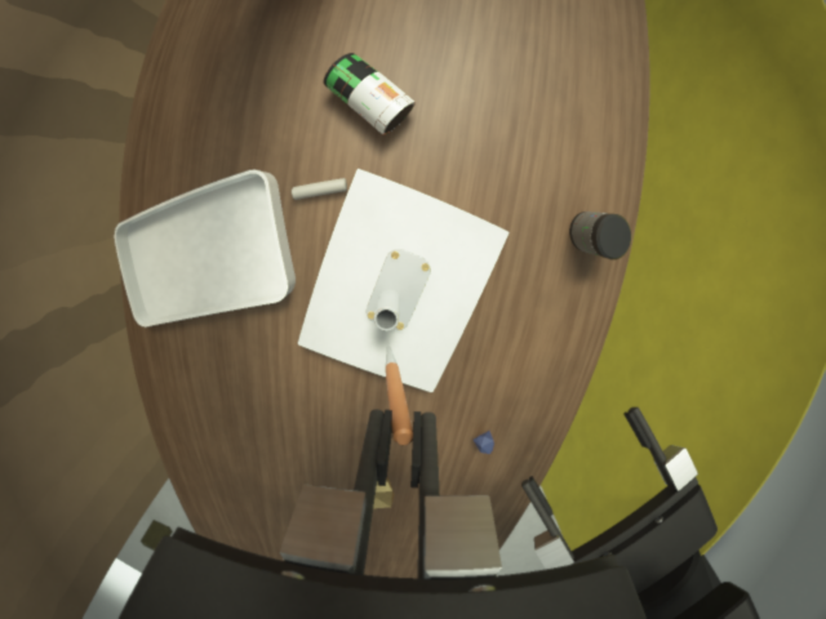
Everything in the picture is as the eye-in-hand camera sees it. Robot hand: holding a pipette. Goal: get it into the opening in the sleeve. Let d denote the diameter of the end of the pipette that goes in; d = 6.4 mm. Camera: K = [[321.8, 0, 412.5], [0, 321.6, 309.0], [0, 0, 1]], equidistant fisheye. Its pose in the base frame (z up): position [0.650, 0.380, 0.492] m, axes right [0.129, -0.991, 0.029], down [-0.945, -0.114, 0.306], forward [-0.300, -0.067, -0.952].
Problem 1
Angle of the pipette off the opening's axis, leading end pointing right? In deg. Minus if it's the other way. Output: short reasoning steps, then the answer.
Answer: Leading end at (388, 344)
50 mm back along its center line: (394, 383)
If it were straight, that would be at (383, 391)
The difference has a component of 9.9 px right
At about 2.34 px/mm, that's 9.9 / 2.34 = 4.2 mm
Its rear end leans asin(4.2 / 50) = 5° that way, so its leading end points left
Answer: -5
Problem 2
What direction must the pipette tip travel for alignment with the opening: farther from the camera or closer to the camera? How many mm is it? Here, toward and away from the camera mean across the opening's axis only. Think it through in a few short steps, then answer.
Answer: Leading end at (388, 344), opening at (386, 319)
Gap along the axis ≈ 12.1 mm
Pushed straight in, it lands at (389, 336)
Its miss has a component of 16.4 px farther from the camera
Scale that way ≈ 1.55 px/mm
Offset = 16.4 / 1.55 = 10.6 mm
Answer: 10.6 mm closer
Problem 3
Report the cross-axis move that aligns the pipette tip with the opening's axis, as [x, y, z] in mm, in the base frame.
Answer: [10.6, 2.7, 0.0]
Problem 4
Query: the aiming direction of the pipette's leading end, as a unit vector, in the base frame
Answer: [-0.09, 0.09, -0.99]
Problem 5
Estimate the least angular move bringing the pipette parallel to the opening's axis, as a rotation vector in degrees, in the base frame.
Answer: [-5, -5, 0]
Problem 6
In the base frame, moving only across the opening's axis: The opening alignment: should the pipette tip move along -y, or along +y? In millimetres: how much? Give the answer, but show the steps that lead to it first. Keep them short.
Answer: Move right ≈ -2.8 mm, along [-0.01, -1.00, 0.00]
Move farther from the camera ≈ -10.6 mm, along [-1.00, 0.01, 0.00]
y: -2.8 × -1.0 + -10.6 × 0.01 = 2.7 mm
Answer: 2.7 mm +y
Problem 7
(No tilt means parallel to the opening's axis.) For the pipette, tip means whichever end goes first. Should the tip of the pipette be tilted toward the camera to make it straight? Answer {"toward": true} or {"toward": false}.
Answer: {"toward": true}
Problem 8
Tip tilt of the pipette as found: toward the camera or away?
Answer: As found, the tip is tilted 5° away from the camera.
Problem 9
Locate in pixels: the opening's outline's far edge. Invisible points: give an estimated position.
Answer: (385, 328)
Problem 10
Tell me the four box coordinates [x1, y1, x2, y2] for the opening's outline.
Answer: [376, 309, 396, 328]
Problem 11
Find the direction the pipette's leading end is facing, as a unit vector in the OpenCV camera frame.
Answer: [-0.13, -0.23, 0.97]
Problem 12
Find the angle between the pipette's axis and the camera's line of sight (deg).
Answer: 20
